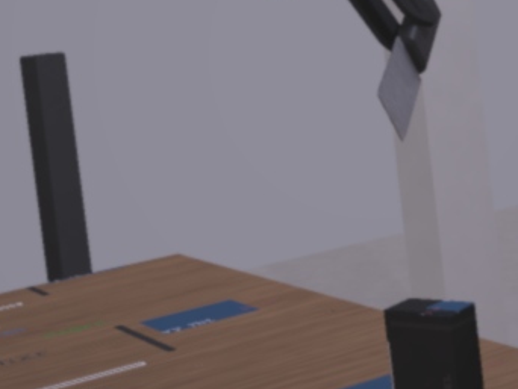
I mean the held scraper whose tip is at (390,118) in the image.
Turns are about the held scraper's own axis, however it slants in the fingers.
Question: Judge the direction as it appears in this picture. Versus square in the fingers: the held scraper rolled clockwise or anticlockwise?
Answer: Clockwise

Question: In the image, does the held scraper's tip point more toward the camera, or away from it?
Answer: Toward

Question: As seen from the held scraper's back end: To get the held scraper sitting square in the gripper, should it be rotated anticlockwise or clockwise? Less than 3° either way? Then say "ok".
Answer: Clockwise

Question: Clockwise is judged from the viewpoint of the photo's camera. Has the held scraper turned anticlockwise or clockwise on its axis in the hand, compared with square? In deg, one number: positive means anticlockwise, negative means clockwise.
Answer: -30
